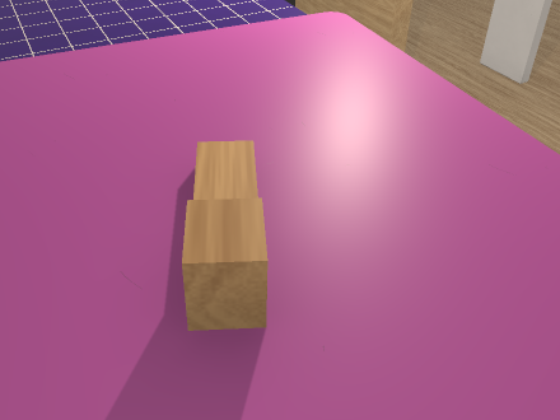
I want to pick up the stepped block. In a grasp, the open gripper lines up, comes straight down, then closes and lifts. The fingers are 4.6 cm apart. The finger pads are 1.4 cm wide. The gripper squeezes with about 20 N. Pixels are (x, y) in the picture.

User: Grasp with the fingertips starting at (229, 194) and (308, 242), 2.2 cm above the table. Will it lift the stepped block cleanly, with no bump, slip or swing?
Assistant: No.
